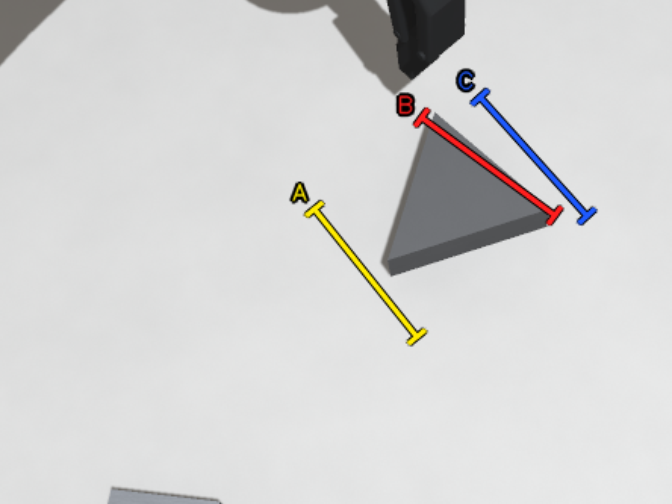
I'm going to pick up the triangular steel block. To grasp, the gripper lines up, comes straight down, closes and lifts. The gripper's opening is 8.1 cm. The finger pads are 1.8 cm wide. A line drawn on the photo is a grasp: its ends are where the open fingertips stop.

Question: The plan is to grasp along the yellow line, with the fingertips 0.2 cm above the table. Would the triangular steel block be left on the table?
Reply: Yes
